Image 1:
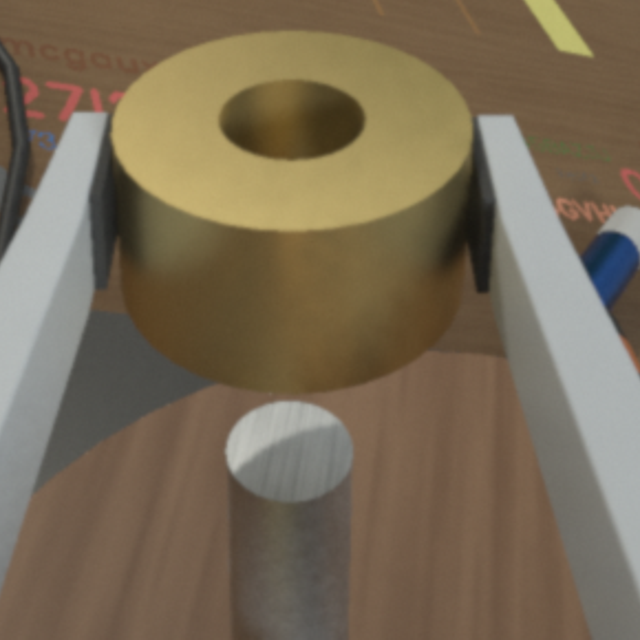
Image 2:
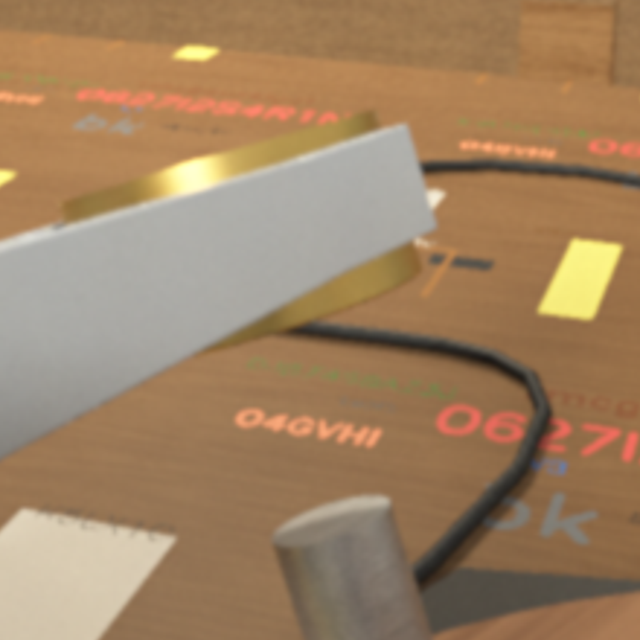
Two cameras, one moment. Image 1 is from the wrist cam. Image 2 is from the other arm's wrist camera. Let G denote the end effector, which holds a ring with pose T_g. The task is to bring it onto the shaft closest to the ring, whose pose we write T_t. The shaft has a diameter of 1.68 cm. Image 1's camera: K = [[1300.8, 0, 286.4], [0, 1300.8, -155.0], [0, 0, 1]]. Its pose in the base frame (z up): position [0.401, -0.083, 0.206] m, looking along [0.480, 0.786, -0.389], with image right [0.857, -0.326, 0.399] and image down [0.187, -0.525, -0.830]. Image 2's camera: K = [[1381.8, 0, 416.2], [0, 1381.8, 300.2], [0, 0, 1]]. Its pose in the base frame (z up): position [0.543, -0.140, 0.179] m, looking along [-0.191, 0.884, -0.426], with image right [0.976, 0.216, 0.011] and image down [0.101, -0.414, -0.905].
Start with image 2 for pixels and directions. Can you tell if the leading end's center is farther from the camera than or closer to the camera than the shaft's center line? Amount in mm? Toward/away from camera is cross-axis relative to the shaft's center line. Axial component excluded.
0 mm
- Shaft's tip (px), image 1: (289, 449)
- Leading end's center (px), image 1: (292, 268)
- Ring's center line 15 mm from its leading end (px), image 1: (292, 167)
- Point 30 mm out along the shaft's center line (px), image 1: (290, 264)
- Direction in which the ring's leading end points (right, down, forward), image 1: [0.00, 0.94, 0.35]
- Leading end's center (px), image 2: (269, 315)
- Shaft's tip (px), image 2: (331, 520)
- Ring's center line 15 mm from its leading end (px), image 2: (234, 206)
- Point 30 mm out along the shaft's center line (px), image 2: (264, 310)
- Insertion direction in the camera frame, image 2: [0.28, 0.95, 0.14]
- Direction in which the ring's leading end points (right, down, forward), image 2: [0.28, 0.95, 0.13]
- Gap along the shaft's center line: 29 mm
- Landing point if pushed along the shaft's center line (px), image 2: (333, 519)
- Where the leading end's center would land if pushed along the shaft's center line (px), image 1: (292, 448)
